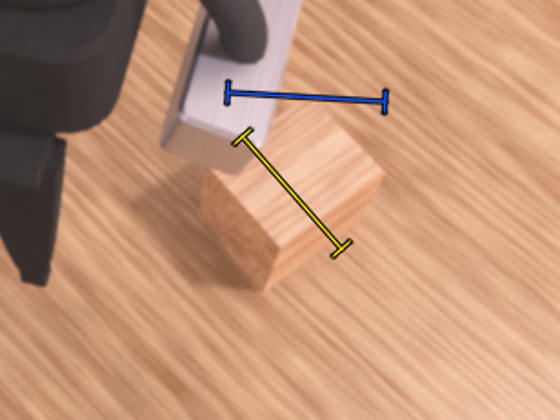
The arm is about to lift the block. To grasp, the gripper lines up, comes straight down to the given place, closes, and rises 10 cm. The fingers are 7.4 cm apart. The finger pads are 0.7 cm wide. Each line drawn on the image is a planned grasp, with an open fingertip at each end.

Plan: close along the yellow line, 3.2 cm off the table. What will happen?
It's held firmly, and lifts cleanly.
